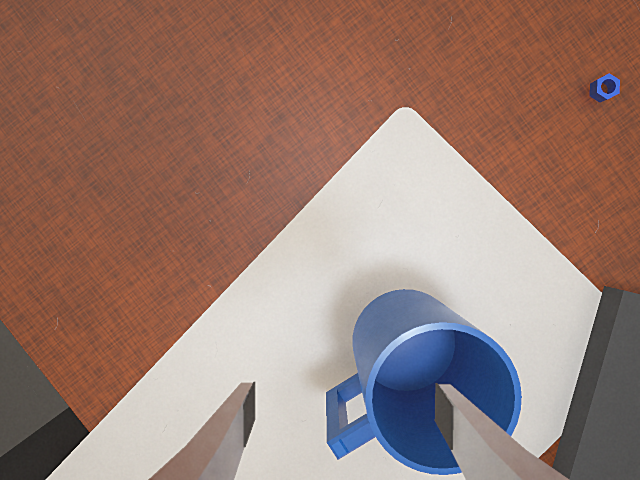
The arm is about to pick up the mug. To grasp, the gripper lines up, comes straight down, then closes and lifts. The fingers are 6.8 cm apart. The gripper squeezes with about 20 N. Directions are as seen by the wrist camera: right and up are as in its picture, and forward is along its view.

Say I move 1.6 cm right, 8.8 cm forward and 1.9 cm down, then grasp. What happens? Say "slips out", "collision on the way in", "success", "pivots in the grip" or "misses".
success

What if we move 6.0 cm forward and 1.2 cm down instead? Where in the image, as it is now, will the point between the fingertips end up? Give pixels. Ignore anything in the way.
(338, 377)

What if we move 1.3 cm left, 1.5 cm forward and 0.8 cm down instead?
(311, 405)

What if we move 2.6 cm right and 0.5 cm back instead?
(416, 406)

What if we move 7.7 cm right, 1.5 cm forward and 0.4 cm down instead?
(526, 395)

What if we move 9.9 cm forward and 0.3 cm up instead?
(335, 332)

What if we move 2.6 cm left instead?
(277, 400)

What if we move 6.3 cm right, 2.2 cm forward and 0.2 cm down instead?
(486, 385)
